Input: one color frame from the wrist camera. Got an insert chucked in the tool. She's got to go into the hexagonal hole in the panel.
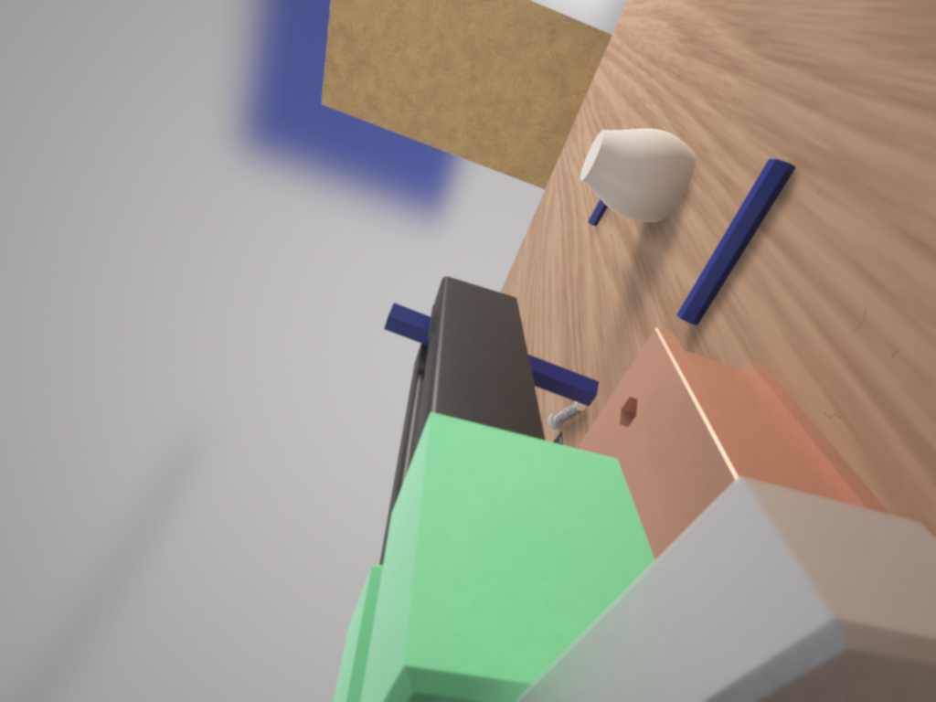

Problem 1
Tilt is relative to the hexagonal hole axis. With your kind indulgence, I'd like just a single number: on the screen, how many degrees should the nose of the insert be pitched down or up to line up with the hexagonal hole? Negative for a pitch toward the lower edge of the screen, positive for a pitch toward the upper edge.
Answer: +2°

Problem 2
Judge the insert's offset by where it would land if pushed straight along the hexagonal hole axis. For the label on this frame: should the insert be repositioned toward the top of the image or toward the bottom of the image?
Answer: Bottom

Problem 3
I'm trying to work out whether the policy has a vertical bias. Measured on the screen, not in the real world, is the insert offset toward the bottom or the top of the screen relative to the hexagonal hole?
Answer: Top

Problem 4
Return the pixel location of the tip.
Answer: [591, 393]

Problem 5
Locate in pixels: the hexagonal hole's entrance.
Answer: [628, 412]

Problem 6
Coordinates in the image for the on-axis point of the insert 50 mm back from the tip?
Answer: [409, 323]

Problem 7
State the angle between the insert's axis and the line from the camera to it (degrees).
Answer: 67 degrees

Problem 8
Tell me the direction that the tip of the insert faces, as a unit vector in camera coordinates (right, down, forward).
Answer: [0.93, 0.35, 0.11]

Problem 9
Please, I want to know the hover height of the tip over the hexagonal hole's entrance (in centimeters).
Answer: 1.11 cm

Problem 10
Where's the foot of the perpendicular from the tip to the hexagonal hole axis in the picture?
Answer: [589, 398]

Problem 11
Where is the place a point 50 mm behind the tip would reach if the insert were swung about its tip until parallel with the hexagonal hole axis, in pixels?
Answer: [407, 329]

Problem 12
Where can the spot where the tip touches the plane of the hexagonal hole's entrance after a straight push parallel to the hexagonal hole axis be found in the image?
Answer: [630, 406]
